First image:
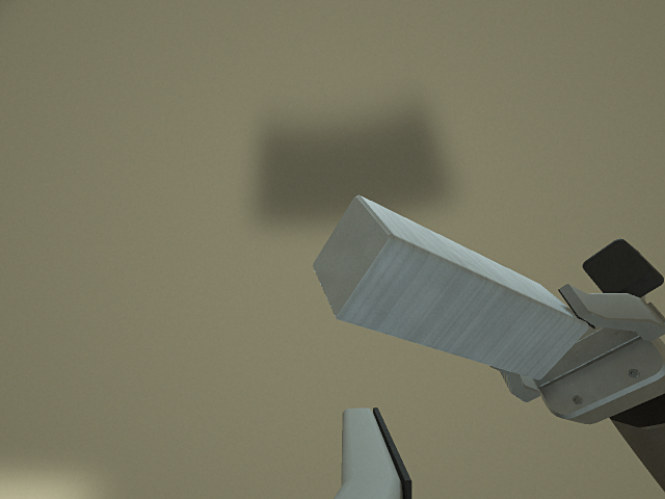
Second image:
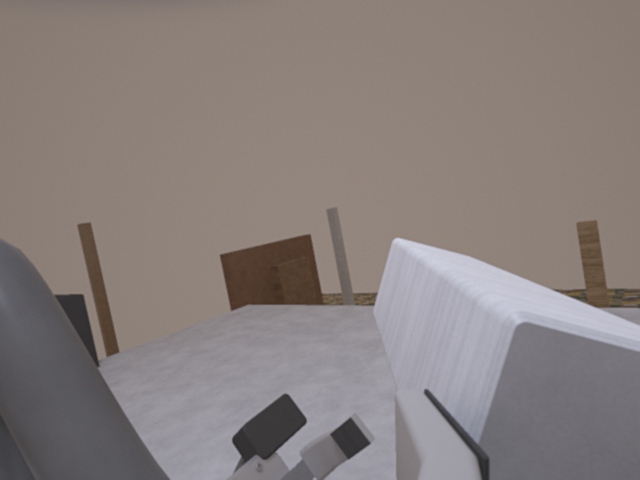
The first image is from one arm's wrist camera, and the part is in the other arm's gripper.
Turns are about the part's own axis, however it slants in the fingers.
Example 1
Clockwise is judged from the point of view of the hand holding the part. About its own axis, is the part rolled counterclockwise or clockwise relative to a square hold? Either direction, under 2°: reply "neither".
Clockwise

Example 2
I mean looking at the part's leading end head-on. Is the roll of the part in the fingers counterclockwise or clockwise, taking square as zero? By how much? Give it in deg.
15° counterclockwise

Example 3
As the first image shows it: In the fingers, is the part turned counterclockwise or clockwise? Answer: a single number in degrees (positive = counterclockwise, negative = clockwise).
15
